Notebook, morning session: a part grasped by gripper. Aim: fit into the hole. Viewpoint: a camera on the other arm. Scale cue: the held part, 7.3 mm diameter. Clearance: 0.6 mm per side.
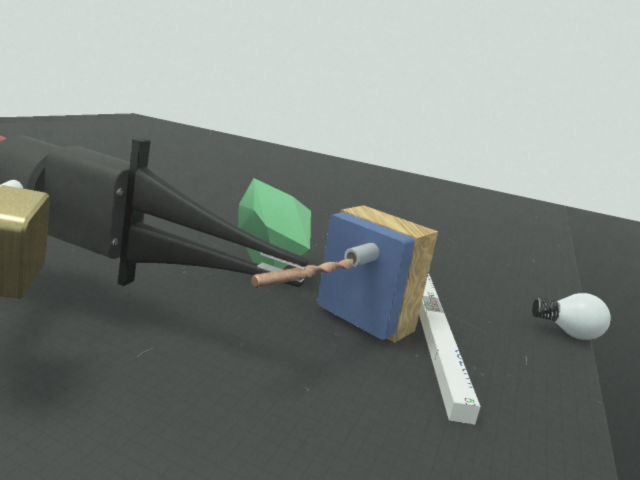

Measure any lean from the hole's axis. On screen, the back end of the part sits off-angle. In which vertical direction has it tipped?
Up
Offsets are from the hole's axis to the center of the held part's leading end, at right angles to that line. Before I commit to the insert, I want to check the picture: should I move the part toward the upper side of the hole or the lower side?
Move it toward the upper side in the picture.
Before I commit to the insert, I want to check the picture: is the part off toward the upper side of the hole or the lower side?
It's off toward the lower side in the picture.
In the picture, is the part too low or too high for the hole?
It's too low in the picture.
